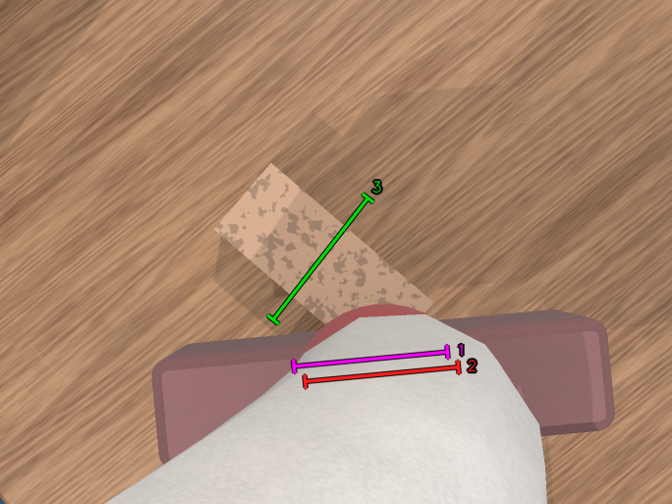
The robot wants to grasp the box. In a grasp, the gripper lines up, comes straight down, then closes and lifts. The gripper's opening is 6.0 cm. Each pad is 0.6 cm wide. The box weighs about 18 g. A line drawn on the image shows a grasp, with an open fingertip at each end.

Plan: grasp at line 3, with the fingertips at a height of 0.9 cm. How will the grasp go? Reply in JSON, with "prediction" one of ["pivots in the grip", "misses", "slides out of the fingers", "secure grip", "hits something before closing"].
{"prediction": "secure grip"}
